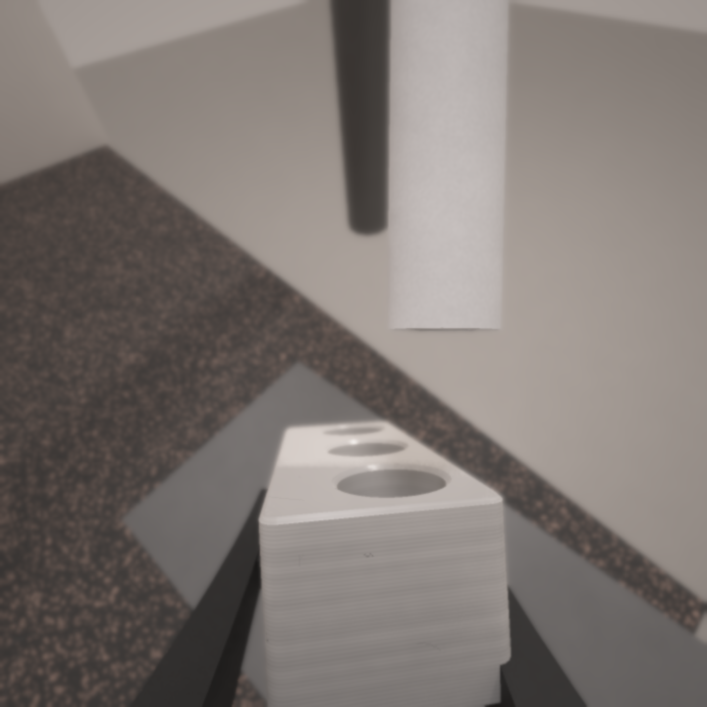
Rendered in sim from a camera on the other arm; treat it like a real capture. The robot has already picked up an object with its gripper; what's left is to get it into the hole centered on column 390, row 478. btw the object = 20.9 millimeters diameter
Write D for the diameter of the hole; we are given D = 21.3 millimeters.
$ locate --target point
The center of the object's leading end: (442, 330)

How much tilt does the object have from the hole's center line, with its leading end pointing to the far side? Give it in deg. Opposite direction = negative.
3
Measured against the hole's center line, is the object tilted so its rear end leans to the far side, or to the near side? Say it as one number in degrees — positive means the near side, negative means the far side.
3
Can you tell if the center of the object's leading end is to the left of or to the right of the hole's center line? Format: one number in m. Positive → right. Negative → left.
0.0112
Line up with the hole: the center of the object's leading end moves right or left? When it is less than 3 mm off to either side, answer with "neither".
Left
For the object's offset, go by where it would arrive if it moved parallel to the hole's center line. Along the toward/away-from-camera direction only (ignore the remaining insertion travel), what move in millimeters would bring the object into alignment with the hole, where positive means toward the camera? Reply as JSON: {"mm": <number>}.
{"mm": -2.4}
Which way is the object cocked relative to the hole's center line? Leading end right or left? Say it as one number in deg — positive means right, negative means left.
-4
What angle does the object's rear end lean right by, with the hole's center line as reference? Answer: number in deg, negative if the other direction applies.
4
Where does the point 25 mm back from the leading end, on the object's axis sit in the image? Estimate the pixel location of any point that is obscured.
(444, 194)
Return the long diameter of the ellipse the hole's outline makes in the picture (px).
109
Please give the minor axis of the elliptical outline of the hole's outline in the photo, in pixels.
31
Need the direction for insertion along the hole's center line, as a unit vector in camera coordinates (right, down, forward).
[0.05, 1.00, -0.01]
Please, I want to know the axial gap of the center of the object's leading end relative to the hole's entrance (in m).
0.0283
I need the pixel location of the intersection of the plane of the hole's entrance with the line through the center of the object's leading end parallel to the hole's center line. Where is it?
(450, 481)
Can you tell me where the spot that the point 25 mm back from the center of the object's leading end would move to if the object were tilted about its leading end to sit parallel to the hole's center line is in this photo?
(435, 197)
